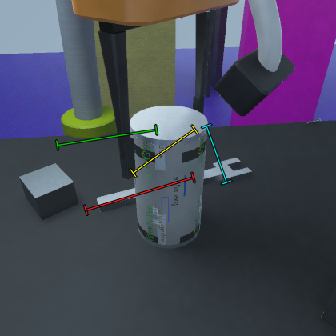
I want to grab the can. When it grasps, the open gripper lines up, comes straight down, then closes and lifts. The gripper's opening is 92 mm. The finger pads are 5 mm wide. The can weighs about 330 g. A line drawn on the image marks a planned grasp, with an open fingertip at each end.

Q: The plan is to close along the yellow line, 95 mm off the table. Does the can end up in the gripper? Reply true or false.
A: true
